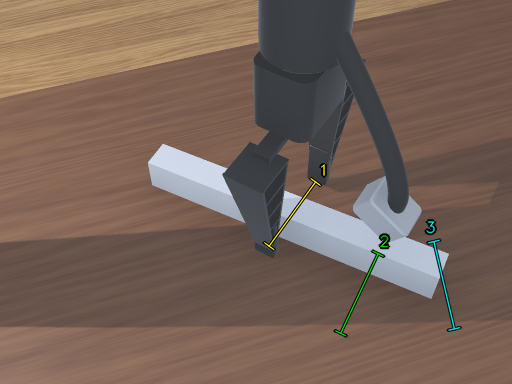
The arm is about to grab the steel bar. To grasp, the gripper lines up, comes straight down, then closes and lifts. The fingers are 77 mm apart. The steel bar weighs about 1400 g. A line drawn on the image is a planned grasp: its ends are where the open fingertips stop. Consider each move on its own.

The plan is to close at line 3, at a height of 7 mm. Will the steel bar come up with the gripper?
No.

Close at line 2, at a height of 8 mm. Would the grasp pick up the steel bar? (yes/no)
no
